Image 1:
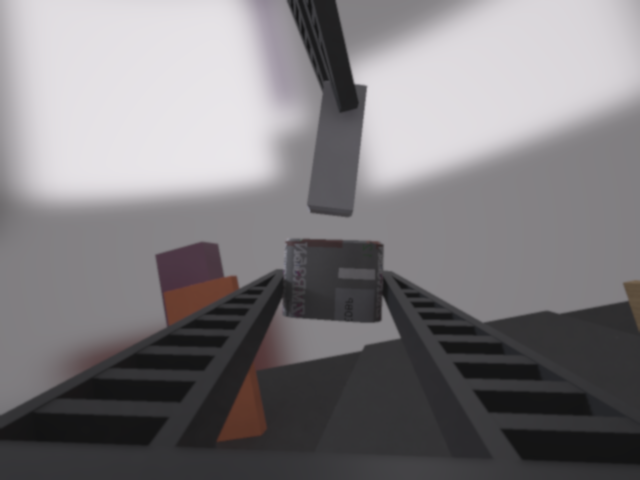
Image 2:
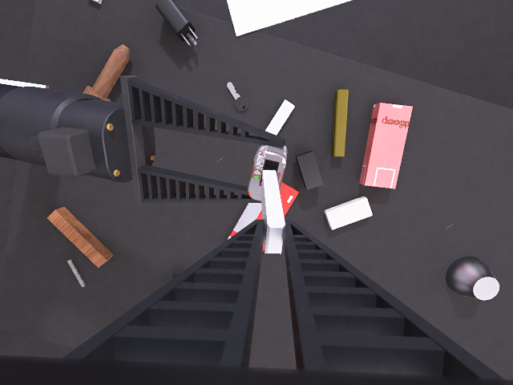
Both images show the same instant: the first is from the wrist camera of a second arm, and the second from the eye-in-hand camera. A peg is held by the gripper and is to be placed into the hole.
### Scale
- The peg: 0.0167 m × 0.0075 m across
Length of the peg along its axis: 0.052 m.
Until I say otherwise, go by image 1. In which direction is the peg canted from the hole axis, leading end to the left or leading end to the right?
Left
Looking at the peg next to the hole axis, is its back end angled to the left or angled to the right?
Right
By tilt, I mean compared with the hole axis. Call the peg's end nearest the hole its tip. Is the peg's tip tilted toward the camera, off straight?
Yes.
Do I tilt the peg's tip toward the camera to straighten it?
No.
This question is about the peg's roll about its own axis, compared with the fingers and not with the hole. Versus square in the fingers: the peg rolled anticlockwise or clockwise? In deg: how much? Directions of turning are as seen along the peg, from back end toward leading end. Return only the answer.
Clockwise, 5 degrees
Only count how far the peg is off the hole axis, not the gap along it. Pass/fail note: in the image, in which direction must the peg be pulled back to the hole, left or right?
Left
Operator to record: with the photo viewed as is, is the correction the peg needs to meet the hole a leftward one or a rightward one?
Leftward
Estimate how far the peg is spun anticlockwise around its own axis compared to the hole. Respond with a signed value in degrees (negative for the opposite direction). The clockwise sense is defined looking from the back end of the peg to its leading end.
8
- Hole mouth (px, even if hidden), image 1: [326, 240]
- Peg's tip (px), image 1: [329, 213]
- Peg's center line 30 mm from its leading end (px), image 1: [339, 138]
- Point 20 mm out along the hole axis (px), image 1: [328, 185]
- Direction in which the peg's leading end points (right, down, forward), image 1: [-0.13, 0.97, -0.20]
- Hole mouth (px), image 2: [268, 174]
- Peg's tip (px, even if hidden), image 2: [268, 181]
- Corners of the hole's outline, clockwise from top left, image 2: [264, 158], [279, 162], [272, 188], [258, 185]
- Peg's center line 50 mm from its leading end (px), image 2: [274, 237]
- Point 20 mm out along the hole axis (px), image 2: [265, 187]
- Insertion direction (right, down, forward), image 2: [0.13, -0.43, 0.89]
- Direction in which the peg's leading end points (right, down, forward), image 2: [-0.02, -0.52, 0.85]
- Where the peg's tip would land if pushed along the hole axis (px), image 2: [269, 175]
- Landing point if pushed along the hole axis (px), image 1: [328, 240]
